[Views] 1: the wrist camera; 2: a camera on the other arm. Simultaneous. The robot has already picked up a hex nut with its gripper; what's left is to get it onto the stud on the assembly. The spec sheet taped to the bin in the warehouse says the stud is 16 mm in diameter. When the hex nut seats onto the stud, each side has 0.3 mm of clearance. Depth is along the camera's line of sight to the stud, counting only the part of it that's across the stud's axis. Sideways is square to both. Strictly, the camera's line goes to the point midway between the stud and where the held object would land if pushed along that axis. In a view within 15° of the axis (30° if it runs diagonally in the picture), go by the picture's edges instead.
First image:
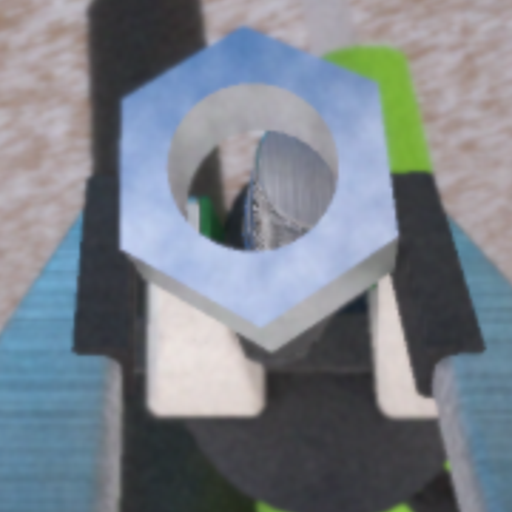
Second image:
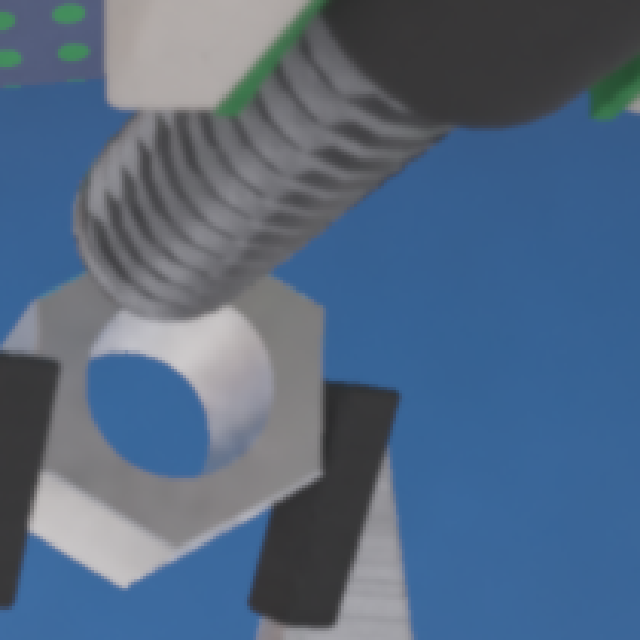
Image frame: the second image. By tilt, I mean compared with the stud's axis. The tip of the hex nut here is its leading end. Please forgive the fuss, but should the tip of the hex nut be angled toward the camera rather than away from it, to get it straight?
No

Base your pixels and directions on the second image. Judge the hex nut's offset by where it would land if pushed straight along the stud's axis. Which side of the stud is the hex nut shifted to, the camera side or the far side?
The far side, 1 mm.
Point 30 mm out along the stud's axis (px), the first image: (353, 68)
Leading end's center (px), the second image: (179, 385)
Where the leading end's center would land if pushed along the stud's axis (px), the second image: (253, 333)
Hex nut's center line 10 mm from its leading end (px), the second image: (138, 423)
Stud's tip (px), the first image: (319, 165)
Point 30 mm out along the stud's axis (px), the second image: (7, 371)
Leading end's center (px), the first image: (262, 204)
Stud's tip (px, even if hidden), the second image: (161, 230)
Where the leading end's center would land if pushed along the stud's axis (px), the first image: (257, 230)
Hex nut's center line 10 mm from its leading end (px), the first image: (254, 175)
